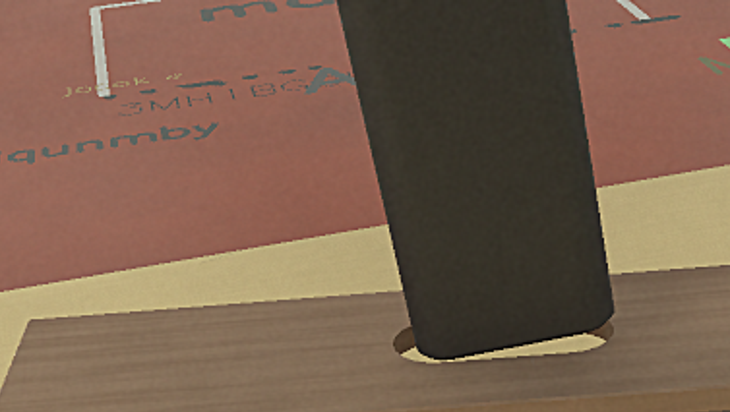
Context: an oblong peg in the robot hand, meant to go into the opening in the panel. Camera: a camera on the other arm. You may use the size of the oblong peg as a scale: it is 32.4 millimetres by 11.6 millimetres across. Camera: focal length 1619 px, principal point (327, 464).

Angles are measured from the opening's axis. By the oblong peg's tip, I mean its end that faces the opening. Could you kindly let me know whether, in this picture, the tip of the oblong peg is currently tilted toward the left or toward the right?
The tip is tilted toward the right.
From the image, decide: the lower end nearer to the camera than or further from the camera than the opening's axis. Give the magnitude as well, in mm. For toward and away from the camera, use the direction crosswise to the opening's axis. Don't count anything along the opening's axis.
nearer, 3.8 mm
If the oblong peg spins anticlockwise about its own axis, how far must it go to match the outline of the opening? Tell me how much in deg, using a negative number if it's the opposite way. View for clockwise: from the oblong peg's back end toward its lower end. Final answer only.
0
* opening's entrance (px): (502, 335)
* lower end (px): (515, 333)
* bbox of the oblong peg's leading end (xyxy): [425, 308, 607, 359]
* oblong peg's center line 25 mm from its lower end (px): (488, 192)
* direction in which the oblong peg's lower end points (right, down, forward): [0.23, 0.83, 0.51]
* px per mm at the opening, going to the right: 6.1
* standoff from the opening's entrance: 2.1 mm
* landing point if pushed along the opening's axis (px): (516, 345)
